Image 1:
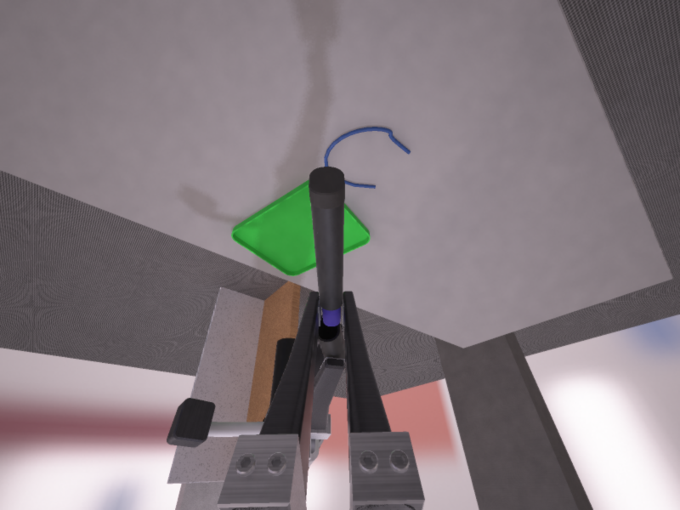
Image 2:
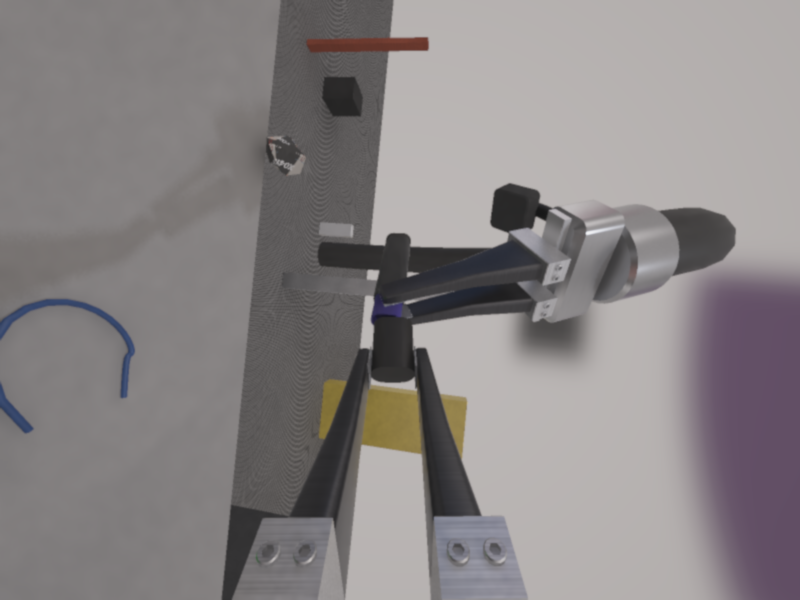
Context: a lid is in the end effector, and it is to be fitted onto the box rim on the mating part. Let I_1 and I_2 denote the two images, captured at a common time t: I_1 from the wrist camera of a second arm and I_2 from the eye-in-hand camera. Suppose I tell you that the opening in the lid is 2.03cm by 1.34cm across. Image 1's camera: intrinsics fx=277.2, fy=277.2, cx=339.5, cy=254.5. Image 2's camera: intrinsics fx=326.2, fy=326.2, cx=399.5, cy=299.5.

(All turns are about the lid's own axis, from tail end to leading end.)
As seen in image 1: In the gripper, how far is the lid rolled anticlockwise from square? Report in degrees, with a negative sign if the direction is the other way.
+1.3
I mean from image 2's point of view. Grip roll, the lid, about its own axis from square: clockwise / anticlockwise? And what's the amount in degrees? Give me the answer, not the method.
clockwise, 1.3°
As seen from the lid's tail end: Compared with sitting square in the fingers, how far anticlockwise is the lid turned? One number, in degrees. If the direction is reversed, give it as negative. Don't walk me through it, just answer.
-1.3
